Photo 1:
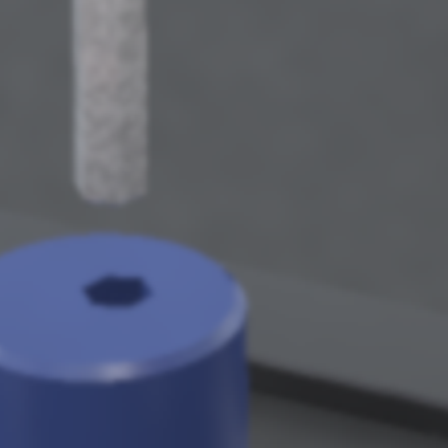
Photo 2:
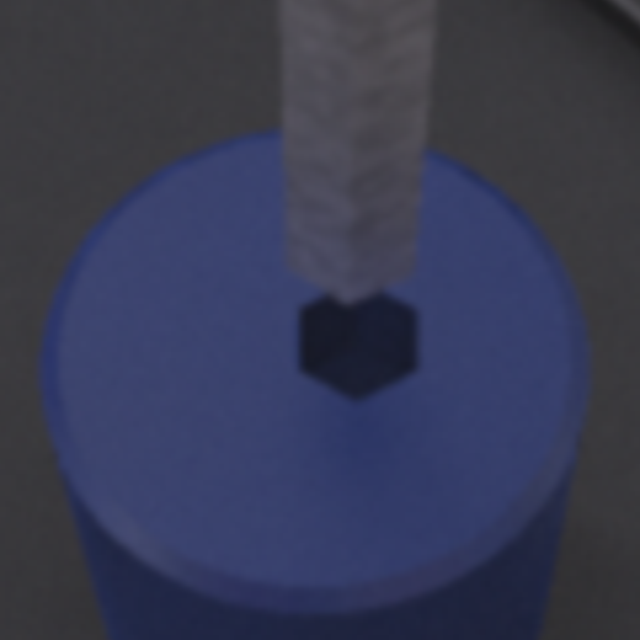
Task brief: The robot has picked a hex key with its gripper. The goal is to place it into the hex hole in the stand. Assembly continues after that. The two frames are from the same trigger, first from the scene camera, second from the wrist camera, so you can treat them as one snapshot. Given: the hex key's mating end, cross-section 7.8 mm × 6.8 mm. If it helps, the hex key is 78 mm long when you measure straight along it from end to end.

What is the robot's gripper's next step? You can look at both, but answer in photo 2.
Twist the hex key 4° counterclockwise, as seen from its back end. Then slide it straight in.
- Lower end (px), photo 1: [111, 191]
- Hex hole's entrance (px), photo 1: [117, 291]
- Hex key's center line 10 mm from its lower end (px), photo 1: [110, 107]
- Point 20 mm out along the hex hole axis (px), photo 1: [110, 125]
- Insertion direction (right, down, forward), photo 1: [0.00, 0.85, 0.53]
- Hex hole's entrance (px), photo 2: [357, 340]
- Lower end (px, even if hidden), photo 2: [352, 243]
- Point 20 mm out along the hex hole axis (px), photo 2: [357, 171]
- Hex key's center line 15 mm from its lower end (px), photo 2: [356, 107]
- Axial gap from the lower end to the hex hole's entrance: 1.22 cm
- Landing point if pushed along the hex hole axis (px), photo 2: [353, 340]
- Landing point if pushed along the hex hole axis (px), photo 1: [115, 292]
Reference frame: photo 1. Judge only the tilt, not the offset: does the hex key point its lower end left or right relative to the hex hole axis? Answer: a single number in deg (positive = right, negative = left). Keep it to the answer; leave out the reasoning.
-1
